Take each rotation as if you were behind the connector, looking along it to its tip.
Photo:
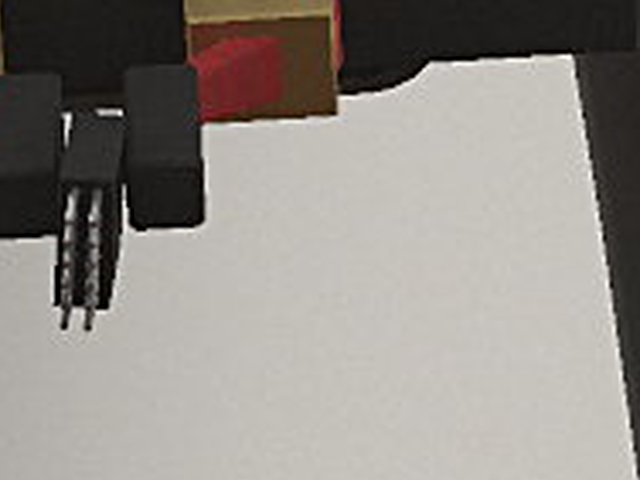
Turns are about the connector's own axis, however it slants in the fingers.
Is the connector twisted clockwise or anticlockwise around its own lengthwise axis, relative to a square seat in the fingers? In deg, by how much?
anticlockwise, 6 deg
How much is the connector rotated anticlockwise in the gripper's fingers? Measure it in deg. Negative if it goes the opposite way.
6
